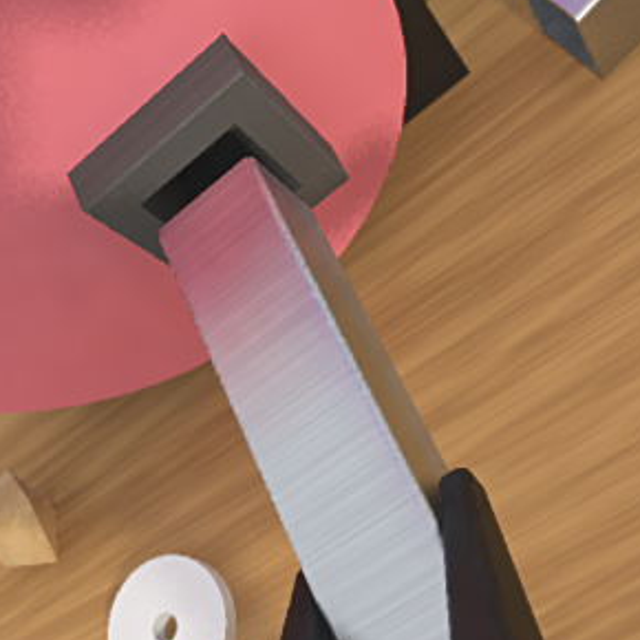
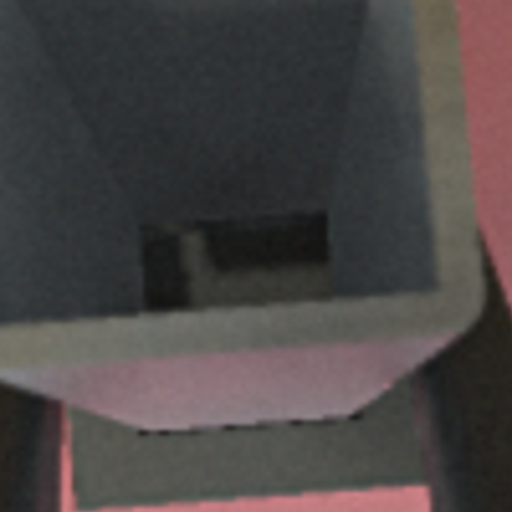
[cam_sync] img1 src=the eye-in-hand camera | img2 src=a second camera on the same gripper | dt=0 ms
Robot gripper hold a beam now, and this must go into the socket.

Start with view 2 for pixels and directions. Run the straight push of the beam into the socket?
Yes. It's lined up and straight, so push it straight in.
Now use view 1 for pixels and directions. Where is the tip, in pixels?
(237,223)
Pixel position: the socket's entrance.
(224,195)
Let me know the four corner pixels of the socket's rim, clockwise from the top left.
(139,205), (235,123), (303,185), (214,257)
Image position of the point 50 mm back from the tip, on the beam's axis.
(358,474)
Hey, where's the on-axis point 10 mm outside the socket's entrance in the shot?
(245,239)
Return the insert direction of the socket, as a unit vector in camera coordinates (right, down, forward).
[-0.39, -0.83, 0.38]
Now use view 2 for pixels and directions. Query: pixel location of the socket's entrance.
(240,316)
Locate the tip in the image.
(239,311)
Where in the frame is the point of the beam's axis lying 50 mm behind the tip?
(228,256)
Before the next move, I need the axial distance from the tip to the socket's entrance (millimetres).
6 mm
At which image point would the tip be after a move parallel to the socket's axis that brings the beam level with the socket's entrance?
(240,316)
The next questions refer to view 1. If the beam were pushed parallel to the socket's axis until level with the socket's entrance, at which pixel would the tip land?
(224,195)
